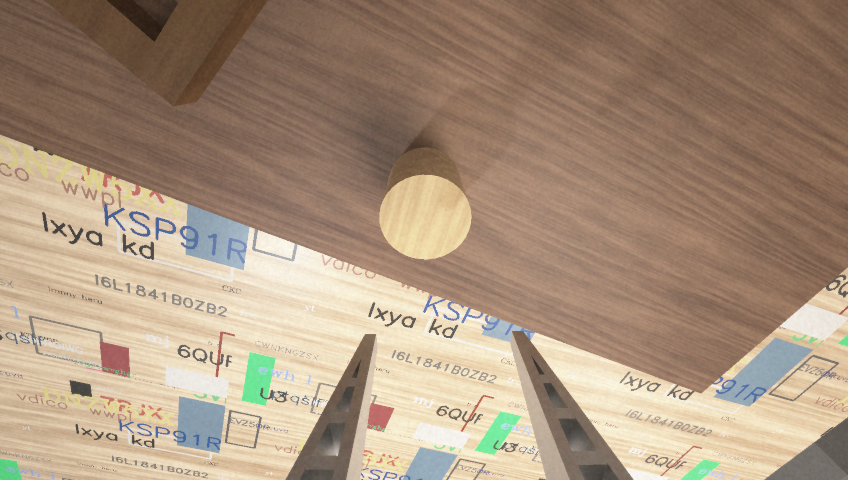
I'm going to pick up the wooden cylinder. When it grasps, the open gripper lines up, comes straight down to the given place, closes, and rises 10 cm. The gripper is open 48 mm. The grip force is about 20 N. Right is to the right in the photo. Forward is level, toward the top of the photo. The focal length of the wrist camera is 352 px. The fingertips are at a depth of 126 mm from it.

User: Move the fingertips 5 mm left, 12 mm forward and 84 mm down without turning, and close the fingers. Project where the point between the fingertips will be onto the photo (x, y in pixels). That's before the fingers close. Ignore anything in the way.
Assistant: [426, 215]

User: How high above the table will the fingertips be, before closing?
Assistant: 23 mm

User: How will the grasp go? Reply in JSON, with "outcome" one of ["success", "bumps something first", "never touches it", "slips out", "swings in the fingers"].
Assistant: {"outcome": "success"}

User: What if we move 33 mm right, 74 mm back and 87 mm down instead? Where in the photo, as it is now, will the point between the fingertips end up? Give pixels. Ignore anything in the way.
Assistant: [482, 332]

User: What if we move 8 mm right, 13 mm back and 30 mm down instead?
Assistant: [456, 315]

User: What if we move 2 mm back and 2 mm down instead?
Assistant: [443, 340]

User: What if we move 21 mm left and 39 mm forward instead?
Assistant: [379, 243]
